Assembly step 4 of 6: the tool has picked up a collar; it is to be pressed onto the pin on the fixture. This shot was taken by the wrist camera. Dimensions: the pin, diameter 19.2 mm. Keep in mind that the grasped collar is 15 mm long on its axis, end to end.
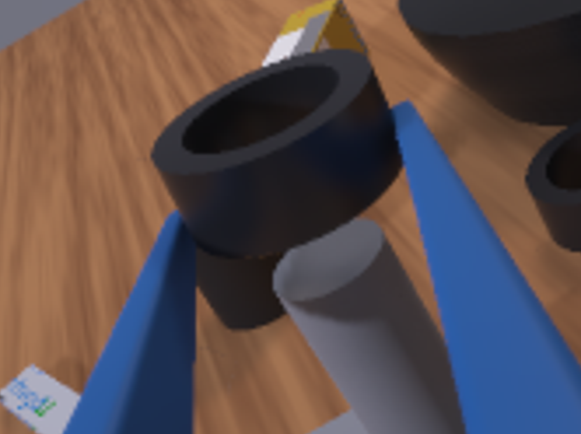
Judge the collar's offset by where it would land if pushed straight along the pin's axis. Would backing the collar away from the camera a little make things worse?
Yes
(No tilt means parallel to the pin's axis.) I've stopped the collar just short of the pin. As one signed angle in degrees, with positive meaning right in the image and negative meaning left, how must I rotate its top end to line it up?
-5°
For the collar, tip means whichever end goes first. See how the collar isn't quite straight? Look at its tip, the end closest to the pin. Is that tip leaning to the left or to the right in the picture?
Left
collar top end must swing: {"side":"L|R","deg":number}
{"side":"L","deg":5}
